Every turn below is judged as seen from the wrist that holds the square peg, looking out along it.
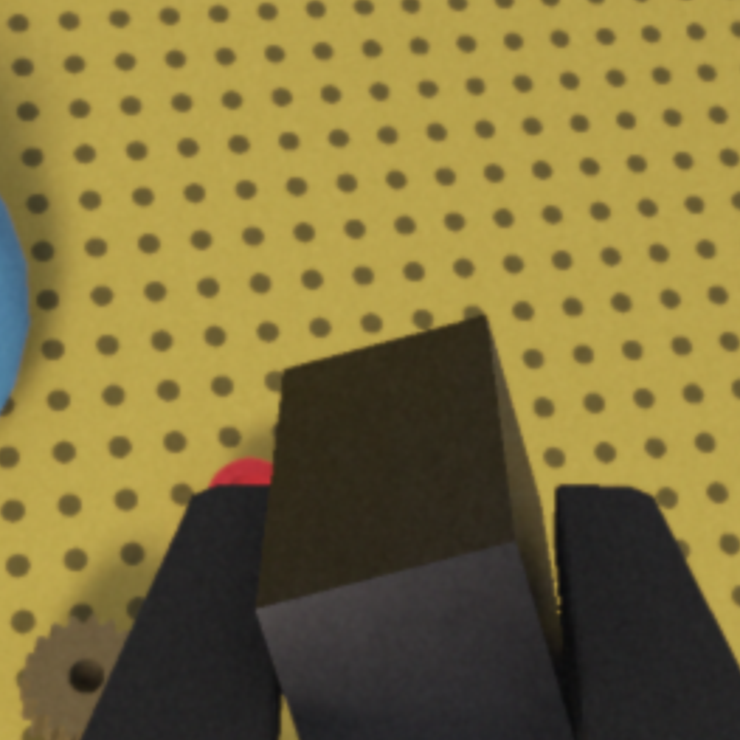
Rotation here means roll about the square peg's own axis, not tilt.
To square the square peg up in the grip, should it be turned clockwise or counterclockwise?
clockwise
